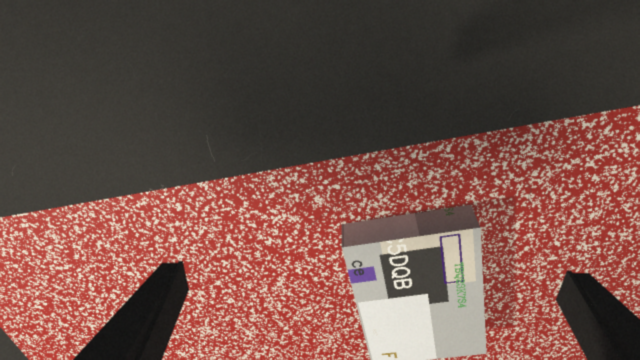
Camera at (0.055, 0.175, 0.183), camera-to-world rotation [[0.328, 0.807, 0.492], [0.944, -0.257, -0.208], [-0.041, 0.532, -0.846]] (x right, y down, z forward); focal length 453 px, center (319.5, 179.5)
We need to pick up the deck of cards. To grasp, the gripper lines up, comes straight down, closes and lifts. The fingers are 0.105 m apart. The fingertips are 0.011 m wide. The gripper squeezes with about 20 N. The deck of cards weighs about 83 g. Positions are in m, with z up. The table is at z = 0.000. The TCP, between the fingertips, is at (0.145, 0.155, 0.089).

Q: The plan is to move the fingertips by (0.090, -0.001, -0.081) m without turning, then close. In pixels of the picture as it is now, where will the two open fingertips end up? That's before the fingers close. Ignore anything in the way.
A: (308, 286) and (507, 291)

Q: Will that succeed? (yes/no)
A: yes

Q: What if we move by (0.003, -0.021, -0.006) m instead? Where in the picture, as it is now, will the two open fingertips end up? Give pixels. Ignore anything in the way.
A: (137, 283) and (481, 292)
